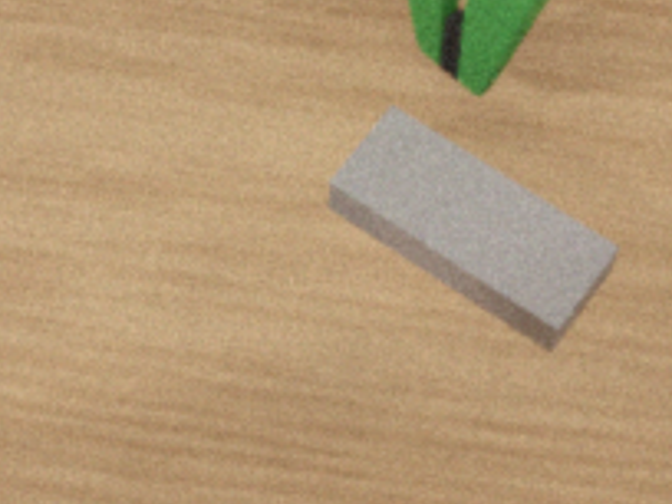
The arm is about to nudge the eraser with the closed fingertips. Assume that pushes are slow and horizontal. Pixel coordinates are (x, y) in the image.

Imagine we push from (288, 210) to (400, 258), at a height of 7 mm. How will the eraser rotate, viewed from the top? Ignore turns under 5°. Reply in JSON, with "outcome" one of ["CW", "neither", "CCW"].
{"outcome": "neither"}
